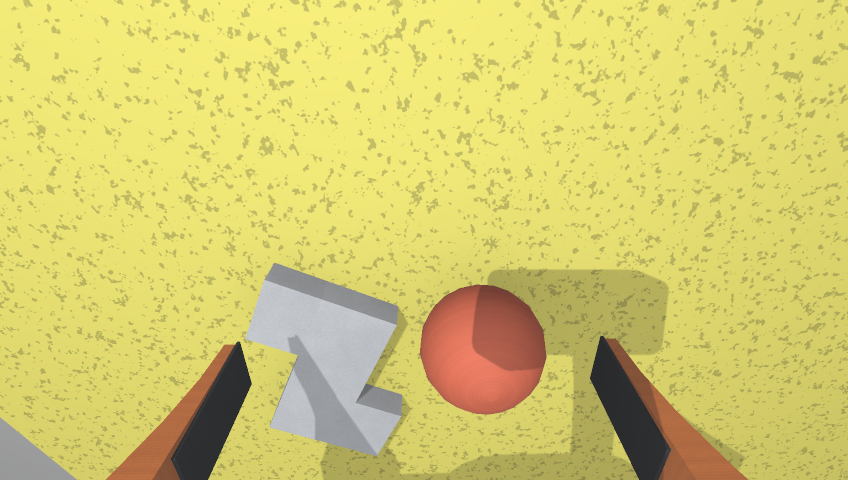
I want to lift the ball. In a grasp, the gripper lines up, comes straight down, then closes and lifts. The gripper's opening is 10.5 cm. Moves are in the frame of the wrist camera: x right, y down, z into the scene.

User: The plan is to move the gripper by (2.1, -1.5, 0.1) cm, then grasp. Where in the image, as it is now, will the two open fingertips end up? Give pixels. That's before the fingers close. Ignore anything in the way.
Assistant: (315, 314) and (661, 309)

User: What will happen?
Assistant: It slips out as the fingers close.

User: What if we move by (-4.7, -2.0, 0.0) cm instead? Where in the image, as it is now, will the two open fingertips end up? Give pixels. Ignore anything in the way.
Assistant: (90, 296) and (440, 291)

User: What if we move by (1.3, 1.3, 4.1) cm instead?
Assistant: (323, 364) and (585, 360)

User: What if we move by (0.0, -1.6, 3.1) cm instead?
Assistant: (282, 296) and (560, 292)

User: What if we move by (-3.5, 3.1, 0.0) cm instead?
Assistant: (130, 466) and (479, 459)
